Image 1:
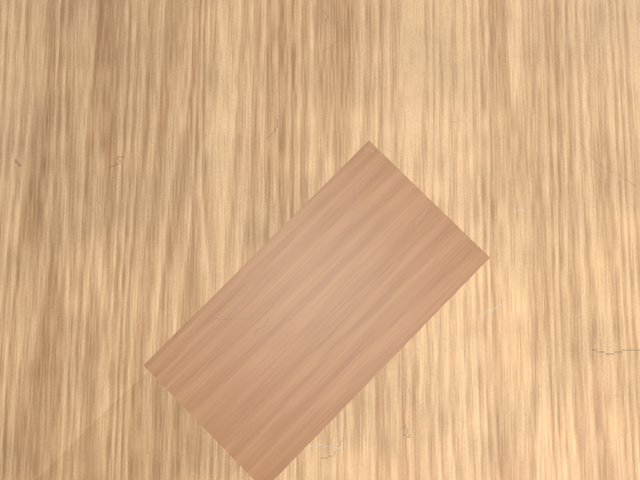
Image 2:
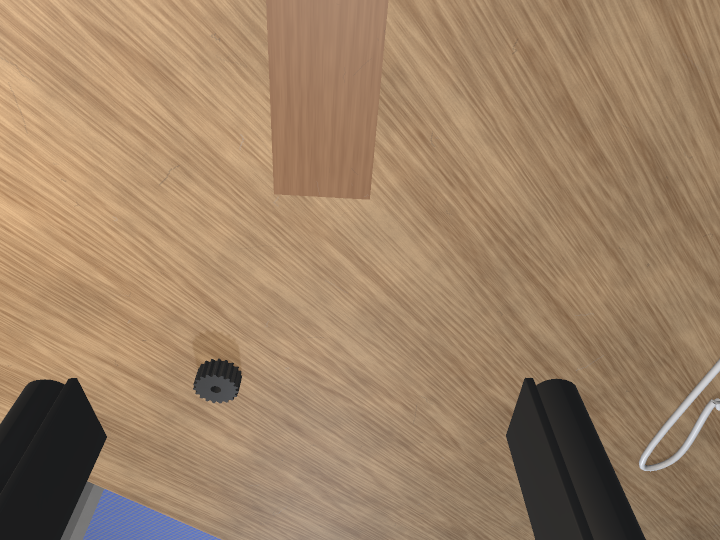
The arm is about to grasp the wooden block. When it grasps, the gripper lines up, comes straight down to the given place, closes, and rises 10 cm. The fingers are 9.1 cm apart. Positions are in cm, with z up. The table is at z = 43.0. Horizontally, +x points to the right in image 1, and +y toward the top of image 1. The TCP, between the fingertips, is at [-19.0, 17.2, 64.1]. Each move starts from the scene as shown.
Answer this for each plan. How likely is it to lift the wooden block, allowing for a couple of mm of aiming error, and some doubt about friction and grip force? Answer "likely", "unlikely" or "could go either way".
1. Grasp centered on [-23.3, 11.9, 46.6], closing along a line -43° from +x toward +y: could go either way
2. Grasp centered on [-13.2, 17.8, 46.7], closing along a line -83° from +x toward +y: unlikely
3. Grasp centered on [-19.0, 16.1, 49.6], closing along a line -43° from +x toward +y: unlikely
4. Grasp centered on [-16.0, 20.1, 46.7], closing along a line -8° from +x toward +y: unlikely
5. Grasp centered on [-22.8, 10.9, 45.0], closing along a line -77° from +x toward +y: unlikely
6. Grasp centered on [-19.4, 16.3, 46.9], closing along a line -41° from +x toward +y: likely
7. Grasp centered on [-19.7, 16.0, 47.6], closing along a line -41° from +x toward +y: likely
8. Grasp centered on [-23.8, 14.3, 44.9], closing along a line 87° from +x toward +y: unlikely
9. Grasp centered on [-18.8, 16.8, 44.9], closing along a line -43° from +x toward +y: likely
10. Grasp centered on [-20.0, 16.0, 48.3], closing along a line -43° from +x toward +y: likely
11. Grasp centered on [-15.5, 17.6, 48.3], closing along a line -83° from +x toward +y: unlikely
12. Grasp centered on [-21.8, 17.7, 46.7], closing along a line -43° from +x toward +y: unlikely
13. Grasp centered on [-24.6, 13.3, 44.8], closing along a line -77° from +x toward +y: unlikely
